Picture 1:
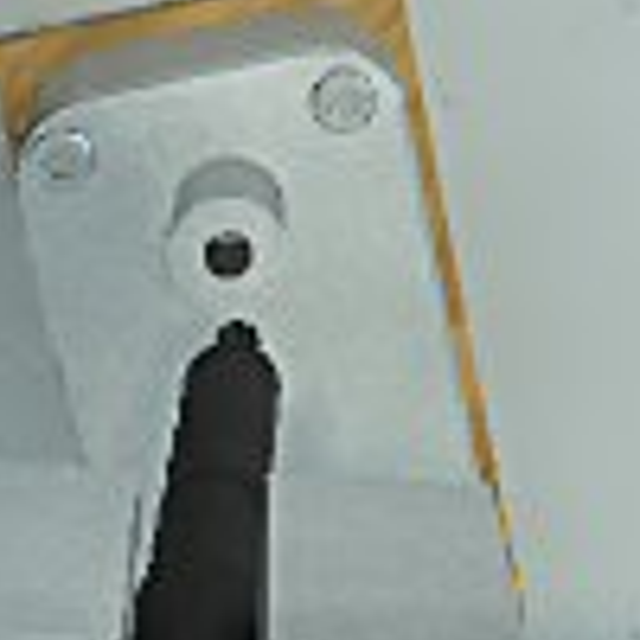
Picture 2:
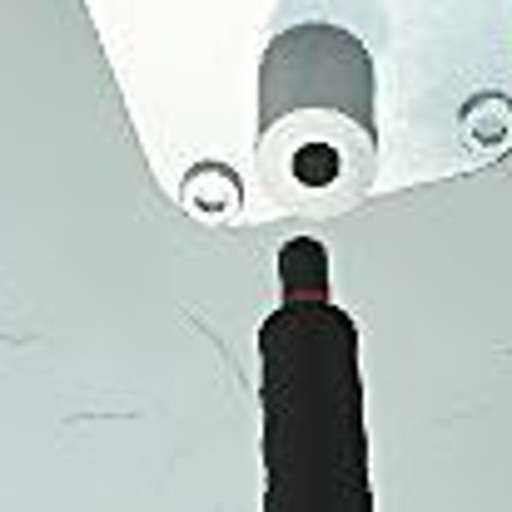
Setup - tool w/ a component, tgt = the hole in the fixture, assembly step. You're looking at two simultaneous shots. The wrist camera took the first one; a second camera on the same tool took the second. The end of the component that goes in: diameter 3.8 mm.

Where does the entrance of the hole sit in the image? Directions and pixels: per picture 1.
(228, 255)

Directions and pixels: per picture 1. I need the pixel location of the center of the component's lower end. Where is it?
(238, 342)

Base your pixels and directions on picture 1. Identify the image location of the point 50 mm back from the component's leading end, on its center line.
(204, 586)

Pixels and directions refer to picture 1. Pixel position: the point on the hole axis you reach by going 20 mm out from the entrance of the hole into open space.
(226, 325)

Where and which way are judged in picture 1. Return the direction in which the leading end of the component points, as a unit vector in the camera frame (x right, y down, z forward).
[0.01, -0.33, 0.94]

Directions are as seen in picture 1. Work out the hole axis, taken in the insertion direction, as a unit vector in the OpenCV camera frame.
[-0.03, -0.33, 0.94]

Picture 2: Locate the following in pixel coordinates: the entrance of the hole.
(316, 164)

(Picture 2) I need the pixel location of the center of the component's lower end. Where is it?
(302, 256)

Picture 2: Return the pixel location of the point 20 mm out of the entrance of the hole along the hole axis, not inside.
(316, 302)

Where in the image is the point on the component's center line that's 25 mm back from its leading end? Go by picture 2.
(315, 458)

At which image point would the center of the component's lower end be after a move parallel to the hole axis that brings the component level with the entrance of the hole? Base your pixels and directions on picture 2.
(303, 140)

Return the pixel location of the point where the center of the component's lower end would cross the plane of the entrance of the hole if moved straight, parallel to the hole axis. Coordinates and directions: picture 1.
(238, 281)

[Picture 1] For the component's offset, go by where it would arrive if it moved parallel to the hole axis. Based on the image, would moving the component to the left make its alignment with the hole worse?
No

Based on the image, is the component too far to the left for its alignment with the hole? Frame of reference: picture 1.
No

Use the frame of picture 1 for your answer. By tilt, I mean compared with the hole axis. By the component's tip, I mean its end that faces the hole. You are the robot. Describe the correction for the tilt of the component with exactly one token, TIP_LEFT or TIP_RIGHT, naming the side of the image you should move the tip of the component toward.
TIP_LEFT

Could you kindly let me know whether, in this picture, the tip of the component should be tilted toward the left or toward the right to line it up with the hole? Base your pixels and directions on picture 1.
The tip should be tilted toward the left.

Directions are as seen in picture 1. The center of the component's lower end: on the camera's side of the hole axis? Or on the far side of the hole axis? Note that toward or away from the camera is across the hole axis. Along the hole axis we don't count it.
Far side

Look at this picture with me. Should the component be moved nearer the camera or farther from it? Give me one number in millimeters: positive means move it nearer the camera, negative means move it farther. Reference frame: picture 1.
+2 mm

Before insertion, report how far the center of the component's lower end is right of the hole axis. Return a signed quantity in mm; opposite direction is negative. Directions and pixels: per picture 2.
-1

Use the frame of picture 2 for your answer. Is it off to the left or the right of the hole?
left
